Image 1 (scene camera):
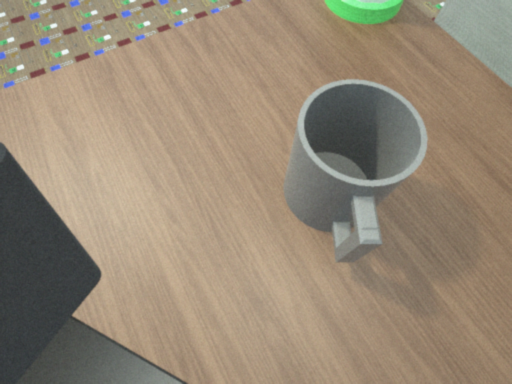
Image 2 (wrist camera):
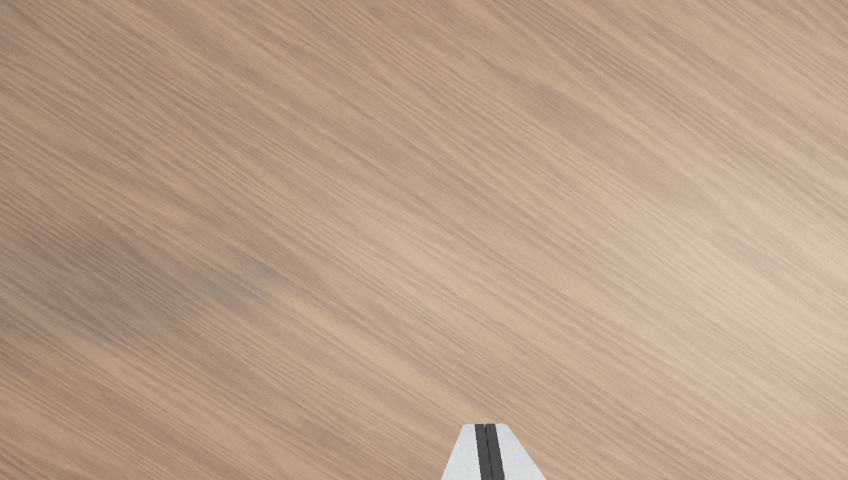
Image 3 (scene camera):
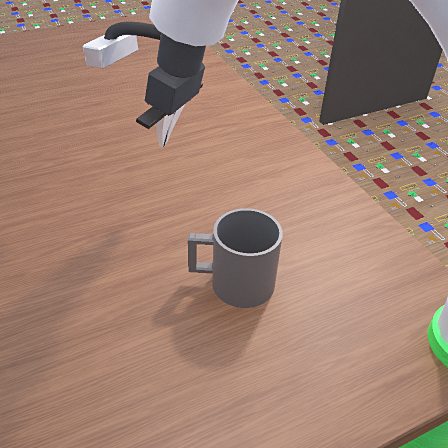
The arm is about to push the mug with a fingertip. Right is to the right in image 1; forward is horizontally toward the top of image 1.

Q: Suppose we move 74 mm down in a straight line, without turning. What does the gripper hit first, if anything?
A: Nothing
